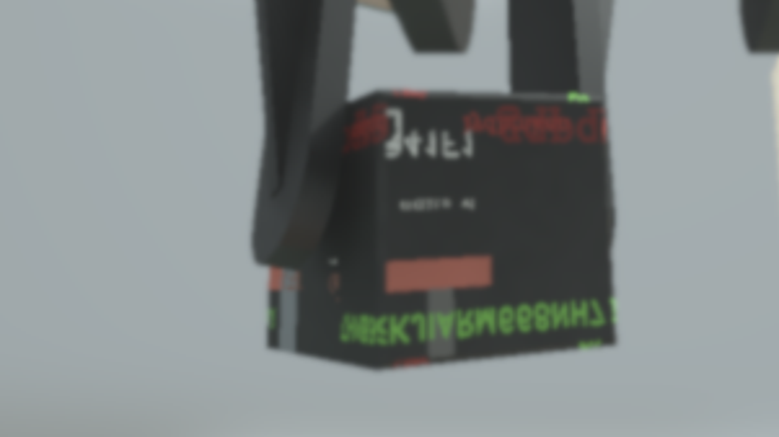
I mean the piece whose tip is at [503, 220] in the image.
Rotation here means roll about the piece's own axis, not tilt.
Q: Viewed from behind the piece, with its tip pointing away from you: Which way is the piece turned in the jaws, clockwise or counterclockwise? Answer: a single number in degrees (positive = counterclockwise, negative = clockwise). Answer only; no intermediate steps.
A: -12
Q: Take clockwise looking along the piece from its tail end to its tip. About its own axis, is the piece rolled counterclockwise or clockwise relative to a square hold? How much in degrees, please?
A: 12° clockwise
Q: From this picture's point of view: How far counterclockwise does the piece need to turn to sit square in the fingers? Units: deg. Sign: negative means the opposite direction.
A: -12
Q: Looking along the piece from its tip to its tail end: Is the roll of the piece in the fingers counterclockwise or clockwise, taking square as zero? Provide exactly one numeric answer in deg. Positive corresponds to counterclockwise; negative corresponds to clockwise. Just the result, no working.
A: +12
